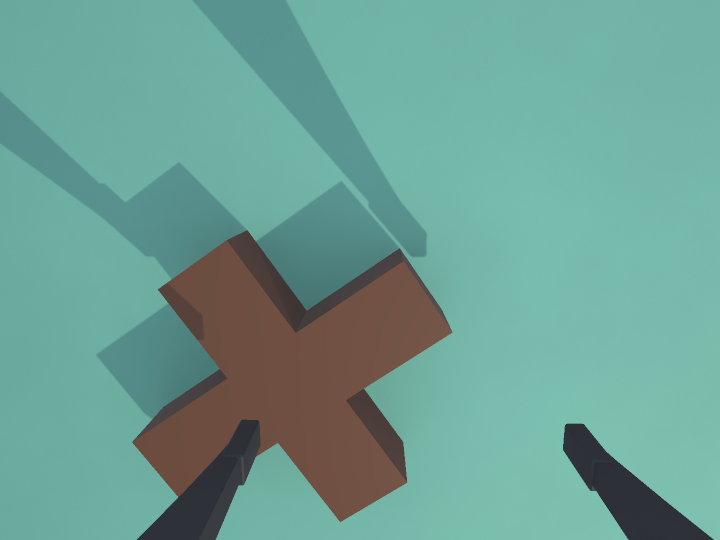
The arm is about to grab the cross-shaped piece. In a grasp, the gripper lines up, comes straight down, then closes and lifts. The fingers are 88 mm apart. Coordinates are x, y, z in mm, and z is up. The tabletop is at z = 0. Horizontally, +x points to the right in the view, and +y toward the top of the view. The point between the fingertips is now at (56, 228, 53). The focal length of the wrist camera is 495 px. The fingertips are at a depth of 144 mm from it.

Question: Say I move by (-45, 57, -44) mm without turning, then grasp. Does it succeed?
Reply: No.
